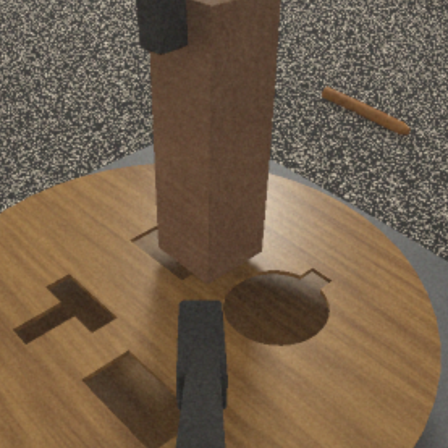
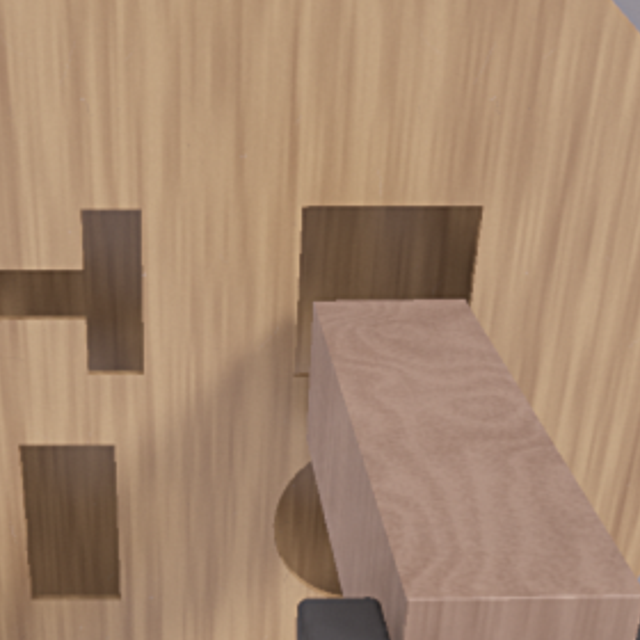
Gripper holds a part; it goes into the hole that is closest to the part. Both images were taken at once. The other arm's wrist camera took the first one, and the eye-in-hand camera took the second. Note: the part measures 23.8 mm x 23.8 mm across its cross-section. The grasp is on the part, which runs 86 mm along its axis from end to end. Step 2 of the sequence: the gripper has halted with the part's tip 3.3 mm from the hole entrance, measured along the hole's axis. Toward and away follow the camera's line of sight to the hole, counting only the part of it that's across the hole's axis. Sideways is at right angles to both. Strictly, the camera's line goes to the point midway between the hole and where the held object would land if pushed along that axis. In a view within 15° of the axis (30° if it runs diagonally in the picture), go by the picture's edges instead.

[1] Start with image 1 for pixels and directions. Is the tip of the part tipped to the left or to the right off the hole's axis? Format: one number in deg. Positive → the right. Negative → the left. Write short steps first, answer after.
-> Tip at [210, 249]
50 mm back along its center line: [212, 111]
If it were straight, that would be at [208, 112]
The difference has a component of 4.1 px to the right
At about 3.6 px/mm, that's 4.1 / 3.6 = 1.1 mm
Its rear end leans asin(1.1 / 50) = 1° that way, so its tip points to the left
Final answer: -1
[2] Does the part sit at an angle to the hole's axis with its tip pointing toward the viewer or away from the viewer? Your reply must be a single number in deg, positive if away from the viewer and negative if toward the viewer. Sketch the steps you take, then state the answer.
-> If it were straight, the part would be seen about 50° from end-on
It's seen about 51° from end-on
Its rear end leans 51 - 50 = 1° away from the viewer, so its tip points toward the viewer
Final answer: -1
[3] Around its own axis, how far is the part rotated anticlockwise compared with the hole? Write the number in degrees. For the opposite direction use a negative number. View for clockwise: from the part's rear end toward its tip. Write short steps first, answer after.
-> Across its tip, its midline runs from [182, 265] to [236, 235]
Matched to the hole, that would run from [182, 265] to [236, 235]
So it's rolled about 0°
Final answer: 0
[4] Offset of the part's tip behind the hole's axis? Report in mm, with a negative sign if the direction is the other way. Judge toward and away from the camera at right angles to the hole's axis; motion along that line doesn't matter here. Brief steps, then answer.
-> Image 1: tip at [210, 249], hole at [186, 241]
Image 2: tip at [383, 371], hole at [385, 294]
Let g be the gap along the axis, d the offset away from image 1's camera, and s the offset to the right in image 1
s ≈ 7.7 mm
In image 1 it looks -3.0 mm out along the axis: 0.78 g + 0.63 d - 0.01 s = -3.0
In image 2 it looks -5.0 mm across the axis (right is positive): 0.92 d + 0.4 s = -5.0
Solving: g = 3.3 mm, d = -8.8 mm
Final answer: -8.8
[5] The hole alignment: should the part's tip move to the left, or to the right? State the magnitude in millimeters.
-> left, 7.7 mm
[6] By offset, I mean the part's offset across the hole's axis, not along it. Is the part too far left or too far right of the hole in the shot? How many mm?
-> Right, 7.7 mm
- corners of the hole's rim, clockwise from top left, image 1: [129, 240], [191, 207], [245, 243], [181, 280]
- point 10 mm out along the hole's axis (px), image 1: [185, 217]
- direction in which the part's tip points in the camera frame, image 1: [0.00, 0.72, 0.70]
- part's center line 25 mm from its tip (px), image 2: [409, 437]
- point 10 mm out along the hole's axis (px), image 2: [394, 316]
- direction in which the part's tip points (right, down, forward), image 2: [-0.02, -0.55, 0.84]
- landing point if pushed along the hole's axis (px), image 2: [380, 363]
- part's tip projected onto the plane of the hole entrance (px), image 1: [210, 257]
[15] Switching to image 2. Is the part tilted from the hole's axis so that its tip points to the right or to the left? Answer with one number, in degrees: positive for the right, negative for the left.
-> -1
